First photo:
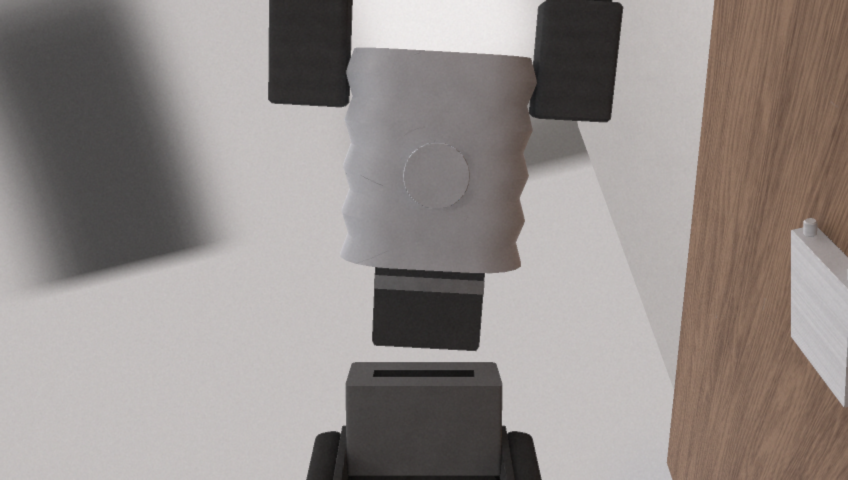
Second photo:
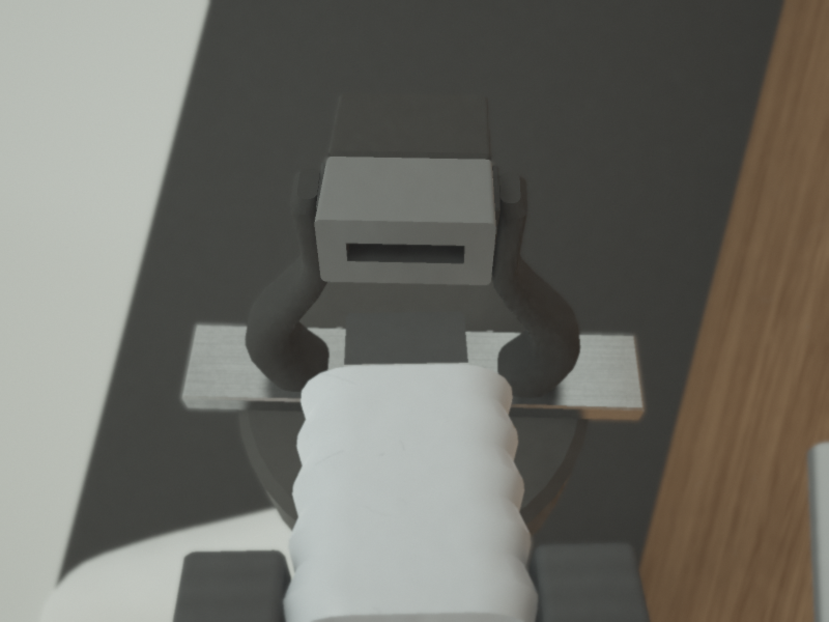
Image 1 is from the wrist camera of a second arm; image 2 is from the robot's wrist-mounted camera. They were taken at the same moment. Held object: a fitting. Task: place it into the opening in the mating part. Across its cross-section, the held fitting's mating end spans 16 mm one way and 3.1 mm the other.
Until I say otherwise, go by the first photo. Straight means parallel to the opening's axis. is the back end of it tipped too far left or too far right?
right

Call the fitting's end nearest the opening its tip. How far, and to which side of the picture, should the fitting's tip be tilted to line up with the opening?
3° to the right

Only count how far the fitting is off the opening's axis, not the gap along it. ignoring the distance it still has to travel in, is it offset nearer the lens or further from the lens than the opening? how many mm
nearer the lens, 6 mm

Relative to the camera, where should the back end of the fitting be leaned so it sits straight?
Away from the camera

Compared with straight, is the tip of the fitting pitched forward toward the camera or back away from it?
The tip is pitched back away from the camera.

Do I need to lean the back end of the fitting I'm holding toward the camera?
No.
